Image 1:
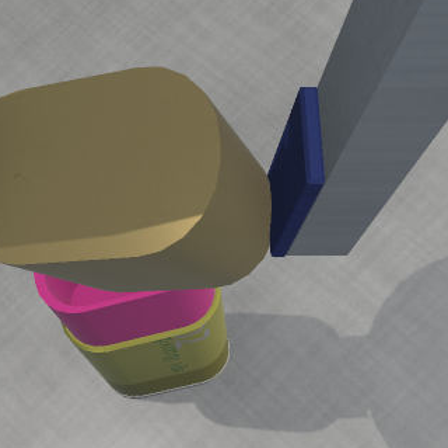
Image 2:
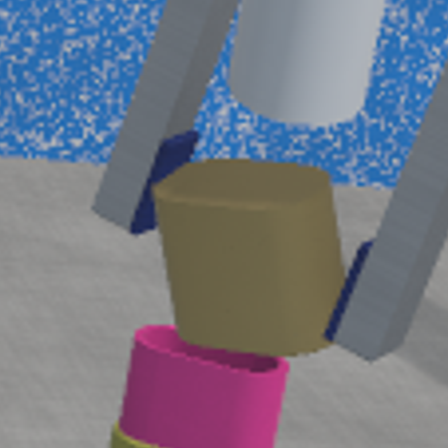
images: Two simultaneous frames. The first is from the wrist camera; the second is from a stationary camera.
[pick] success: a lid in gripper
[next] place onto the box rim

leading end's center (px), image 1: (165, 223)
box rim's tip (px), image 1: (118, 257)
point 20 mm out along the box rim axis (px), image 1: (94, 205)
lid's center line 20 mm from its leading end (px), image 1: (119, 196)
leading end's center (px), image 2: (263, 327)
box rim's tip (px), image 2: (211, 349)
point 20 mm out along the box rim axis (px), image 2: (227, 262)
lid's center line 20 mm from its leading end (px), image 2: (250, 243)
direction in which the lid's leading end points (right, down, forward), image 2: [0.20, 0.92, 0.34]
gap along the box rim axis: 7.8 mm
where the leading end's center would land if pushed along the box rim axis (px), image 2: (257, 361)
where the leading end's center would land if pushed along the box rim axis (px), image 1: (171, 243)

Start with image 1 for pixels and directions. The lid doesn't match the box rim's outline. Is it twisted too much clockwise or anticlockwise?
clockwise

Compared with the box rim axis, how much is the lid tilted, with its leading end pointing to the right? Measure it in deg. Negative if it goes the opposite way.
17

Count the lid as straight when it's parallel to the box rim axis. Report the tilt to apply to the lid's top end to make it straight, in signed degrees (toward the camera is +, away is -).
-9°

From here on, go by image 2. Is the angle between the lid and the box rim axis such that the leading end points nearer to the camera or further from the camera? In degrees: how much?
8 deg further

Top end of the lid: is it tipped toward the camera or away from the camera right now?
toward

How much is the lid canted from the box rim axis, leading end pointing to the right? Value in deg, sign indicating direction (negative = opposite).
18

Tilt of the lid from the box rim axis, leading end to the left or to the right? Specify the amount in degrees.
18 deg right
